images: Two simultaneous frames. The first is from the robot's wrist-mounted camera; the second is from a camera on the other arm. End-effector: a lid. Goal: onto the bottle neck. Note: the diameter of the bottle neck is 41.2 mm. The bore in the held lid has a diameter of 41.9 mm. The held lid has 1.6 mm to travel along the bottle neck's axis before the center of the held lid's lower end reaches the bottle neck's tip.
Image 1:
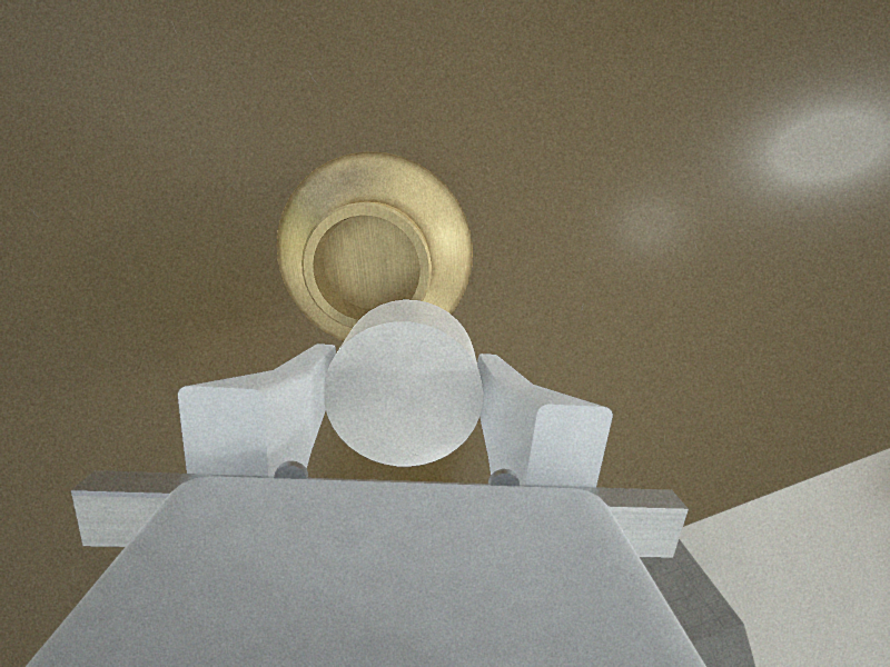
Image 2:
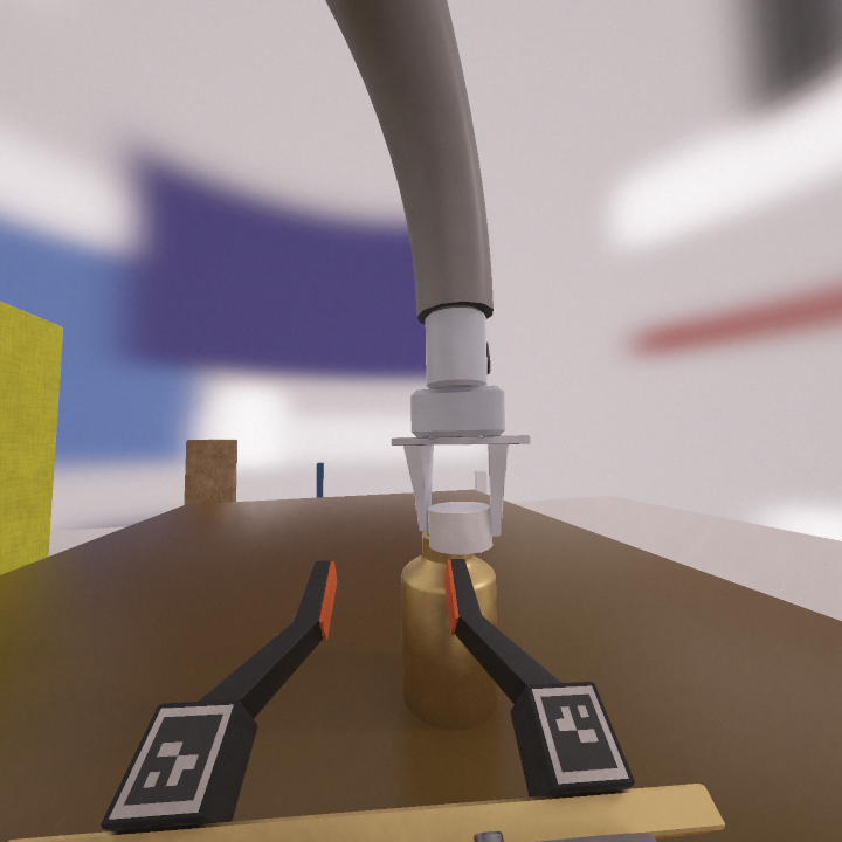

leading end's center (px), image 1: (409, 363)
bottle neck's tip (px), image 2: (447, 533)
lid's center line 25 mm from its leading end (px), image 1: (404, 396)
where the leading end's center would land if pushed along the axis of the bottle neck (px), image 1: (409, 361)
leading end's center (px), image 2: (460, 544)
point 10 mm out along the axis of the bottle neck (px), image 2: (447, 520)
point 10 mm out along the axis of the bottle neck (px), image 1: (363, 275)

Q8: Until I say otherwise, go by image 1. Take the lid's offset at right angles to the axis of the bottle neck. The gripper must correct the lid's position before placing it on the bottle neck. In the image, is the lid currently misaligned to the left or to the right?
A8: To the right

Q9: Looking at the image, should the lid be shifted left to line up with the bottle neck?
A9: Yes
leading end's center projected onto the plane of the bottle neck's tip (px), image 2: (460, 546)
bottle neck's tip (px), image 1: (367, 270)
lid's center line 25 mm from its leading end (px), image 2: (458, 508)

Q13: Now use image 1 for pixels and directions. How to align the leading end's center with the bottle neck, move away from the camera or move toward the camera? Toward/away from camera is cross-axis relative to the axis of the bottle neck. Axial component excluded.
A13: toward

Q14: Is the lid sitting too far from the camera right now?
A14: Yes
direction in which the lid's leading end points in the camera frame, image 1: [-0.02, -0.30, 0.95]

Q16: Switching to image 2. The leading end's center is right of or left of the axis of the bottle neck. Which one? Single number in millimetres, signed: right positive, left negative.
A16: 10.0

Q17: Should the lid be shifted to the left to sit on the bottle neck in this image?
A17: Yes

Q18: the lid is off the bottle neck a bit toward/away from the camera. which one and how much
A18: toward, 32.6 mm

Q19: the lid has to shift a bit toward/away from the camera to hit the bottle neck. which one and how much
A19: away, 32.6 mm
